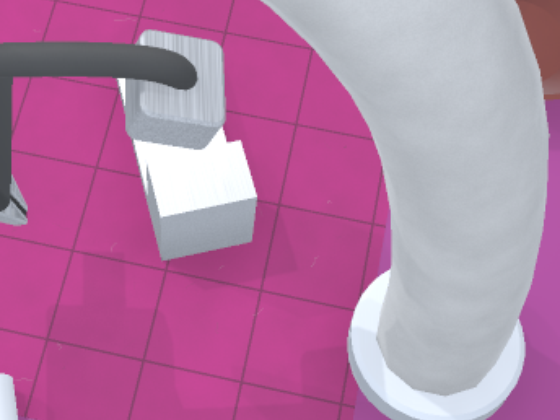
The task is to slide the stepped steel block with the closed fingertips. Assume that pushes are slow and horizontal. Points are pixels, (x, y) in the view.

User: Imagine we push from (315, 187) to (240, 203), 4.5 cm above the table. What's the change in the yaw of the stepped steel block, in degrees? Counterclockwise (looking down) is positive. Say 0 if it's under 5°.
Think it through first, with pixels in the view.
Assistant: In the view, it goes mostly left.
The center of mass is at (191, 174). Projected to the push's height, it's at (191, 153).
The push's line passes below the center of mass.
Pushing left, below the center of mass, turns it clockwise.
Answer: -11
